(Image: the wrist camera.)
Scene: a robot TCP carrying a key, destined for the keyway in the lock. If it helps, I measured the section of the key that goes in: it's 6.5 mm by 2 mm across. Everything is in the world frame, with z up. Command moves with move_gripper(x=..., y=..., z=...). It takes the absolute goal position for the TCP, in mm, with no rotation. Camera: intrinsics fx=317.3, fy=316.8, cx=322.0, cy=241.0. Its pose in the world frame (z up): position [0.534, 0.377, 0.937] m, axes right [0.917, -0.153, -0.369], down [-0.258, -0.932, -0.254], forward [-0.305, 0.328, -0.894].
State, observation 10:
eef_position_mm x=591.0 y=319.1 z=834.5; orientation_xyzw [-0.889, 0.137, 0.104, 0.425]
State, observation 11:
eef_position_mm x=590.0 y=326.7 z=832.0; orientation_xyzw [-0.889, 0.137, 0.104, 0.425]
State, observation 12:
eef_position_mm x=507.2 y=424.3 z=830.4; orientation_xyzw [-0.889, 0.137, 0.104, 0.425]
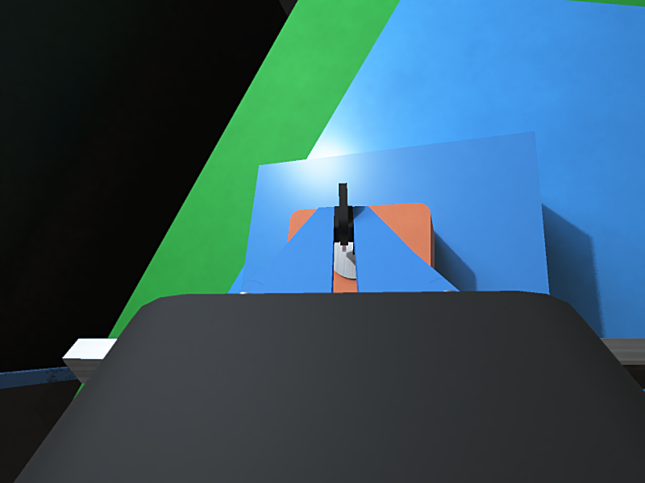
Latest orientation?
[-0.889, 0.137, 0.104, 0.425]

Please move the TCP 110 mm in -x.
move_gripper(x=397.2, y=424.3, z=830.4)

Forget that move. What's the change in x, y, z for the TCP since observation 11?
x=-82.8 y=97.6 z=-1.6

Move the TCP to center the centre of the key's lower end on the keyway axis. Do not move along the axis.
move_gripper(x=512.3, y=424.4, z=830.4)
